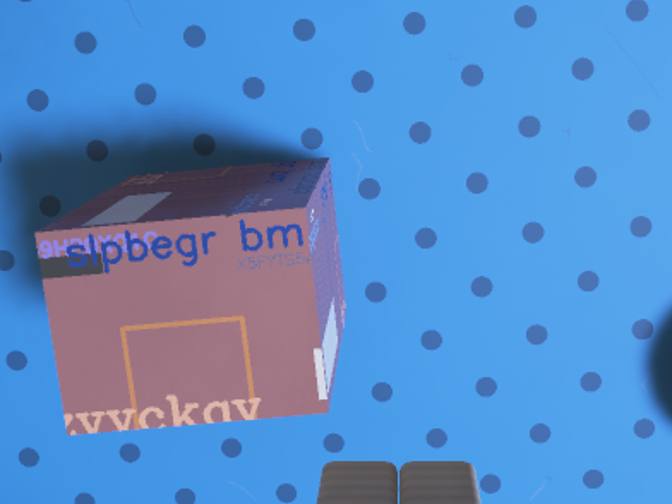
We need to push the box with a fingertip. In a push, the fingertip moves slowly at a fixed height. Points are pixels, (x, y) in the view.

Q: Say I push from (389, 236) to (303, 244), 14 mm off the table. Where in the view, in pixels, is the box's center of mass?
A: (216, 277)

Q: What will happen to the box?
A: It slides along with almost no turn.
